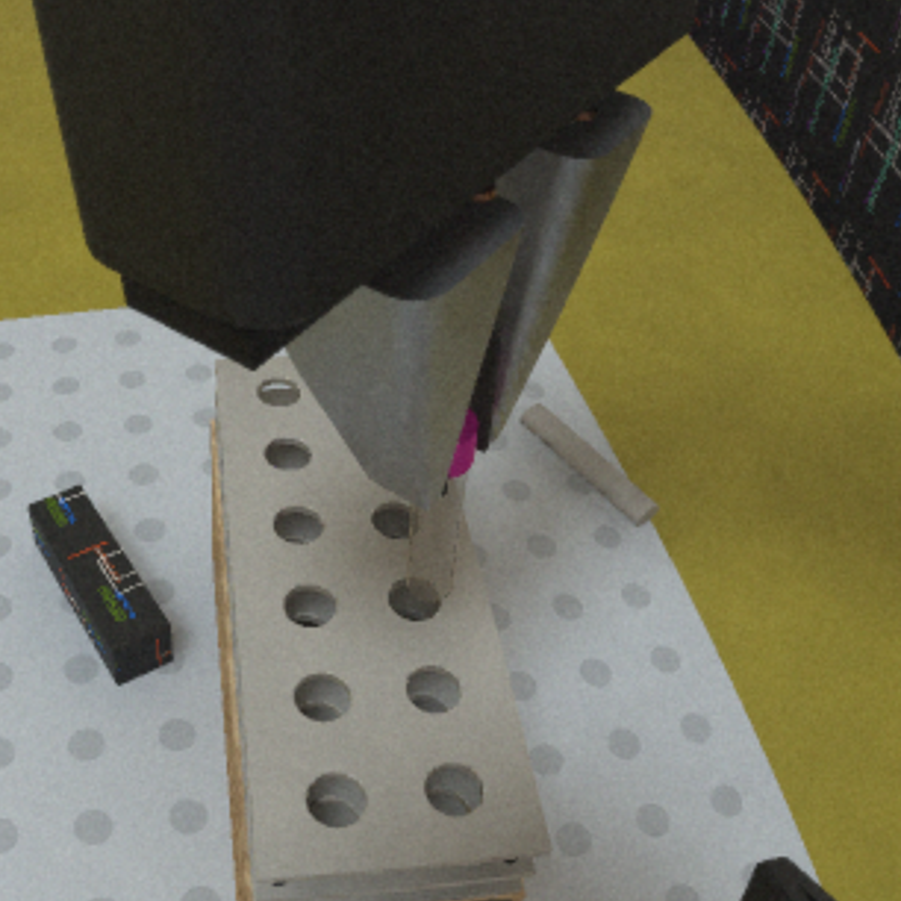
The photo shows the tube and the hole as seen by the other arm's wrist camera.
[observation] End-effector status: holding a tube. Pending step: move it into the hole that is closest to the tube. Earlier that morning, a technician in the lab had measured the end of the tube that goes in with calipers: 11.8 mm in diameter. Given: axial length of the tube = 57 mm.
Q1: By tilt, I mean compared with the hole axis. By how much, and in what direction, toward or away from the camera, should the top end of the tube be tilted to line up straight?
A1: 3.2° away from the camera
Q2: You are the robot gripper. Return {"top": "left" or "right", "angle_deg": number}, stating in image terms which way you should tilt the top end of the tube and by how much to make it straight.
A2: {"top": "right", "angle_deg": 5.4}
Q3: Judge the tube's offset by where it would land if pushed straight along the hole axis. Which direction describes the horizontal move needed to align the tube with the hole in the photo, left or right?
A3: Left
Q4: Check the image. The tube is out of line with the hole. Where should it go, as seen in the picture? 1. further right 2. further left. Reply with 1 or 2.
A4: 2
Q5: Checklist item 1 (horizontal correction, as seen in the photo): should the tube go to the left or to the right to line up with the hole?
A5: Left
